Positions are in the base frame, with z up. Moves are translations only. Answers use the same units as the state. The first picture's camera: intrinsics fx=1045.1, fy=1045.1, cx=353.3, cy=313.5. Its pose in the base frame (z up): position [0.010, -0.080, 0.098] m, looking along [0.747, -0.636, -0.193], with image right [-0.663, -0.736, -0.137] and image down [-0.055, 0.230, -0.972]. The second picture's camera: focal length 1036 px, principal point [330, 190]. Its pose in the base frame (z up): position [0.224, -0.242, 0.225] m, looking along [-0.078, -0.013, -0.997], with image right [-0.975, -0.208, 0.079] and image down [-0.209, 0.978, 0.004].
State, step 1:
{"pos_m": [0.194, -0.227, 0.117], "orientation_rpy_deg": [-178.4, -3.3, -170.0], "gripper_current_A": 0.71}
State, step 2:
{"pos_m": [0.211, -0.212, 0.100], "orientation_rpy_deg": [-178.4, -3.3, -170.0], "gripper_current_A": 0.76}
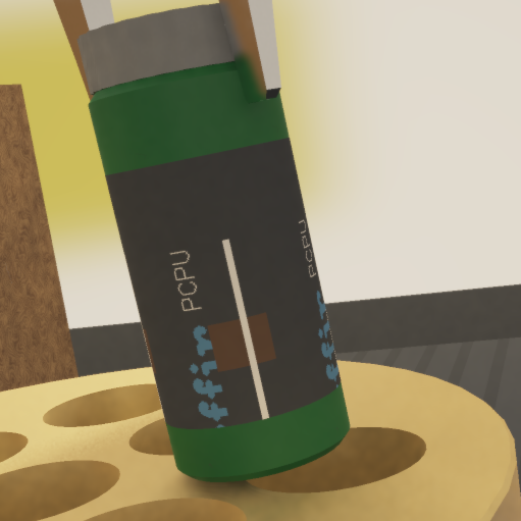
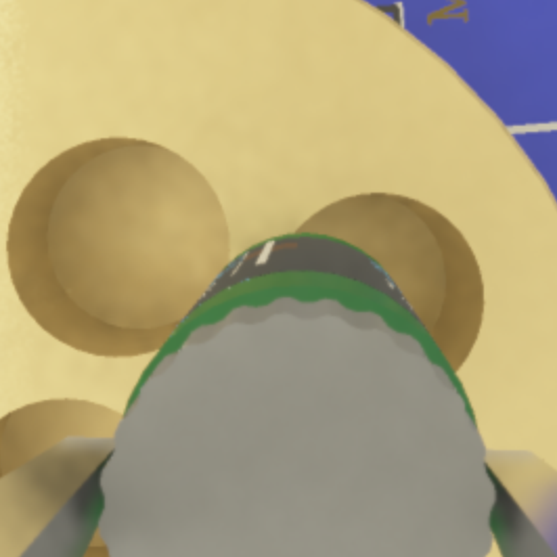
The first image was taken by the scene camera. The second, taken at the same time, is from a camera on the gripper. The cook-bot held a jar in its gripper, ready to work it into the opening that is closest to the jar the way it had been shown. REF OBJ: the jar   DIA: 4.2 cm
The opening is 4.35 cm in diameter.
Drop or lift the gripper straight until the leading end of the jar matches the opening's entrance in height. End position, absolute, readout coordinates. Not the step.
[0.211, -0.212, 0.097]
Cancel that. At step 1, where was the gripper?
[0.194, -0.227, 0.117]
